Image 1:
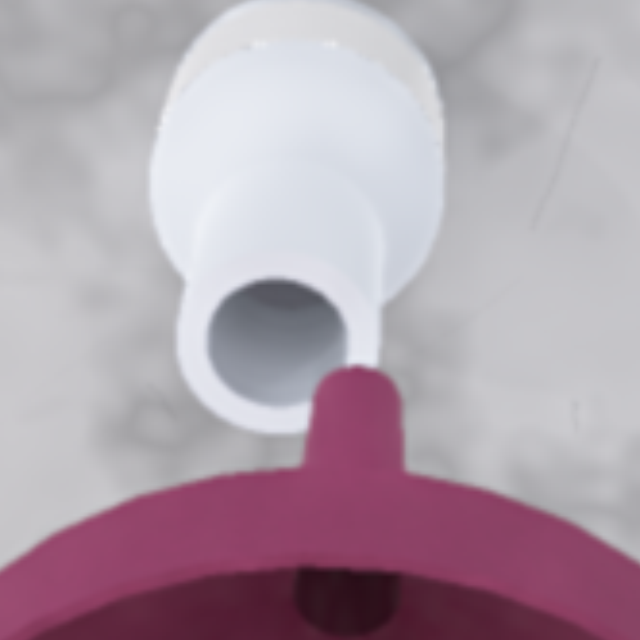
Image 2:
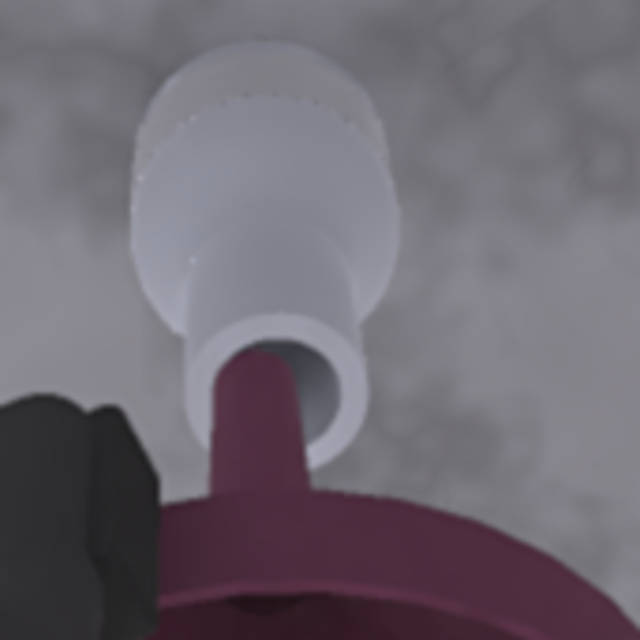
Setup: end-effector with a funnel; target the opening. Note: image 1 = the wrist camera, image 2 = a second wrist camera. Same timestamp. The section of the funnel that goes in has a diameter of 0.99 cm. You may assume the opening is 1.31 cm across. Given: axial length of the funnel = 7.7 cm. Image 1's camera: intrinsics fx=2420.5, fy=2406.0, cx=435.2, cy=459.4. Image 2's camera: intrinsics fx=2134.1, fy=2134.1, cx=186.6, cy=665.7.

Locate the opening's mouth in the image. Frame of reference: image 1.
[277, 343]
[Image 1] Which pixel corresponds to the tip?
[357, 405]
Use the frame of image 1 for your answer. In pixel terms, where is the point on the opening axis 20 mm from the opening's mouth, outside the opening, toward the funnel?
[264, 444]
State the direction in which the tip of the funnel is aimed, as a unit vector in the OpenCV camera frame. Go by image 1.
[0.00, -0.46, 0.89]
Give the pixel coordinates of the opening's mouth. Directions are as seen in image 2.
[276, 396]
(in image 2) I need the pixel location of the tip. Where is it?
[254, 387]
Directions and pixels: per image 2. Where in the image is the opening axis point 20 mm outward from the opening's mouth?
[283, 501]
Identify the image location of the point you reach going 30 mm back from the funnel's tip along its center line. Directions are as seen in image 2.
[263, 562]
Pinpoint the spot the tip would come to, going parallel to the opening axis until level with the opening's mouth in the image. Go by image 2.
[251, 333]
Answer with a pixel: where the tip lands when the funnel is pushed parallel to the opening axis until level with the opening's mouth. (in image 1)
[360, 350]
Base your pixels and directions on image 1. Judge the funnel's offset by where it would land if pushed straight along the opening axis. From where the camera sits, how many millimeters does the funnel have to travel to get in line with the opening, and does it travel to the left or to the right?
7 mm, to the left
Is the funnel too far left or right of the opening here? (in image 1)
right
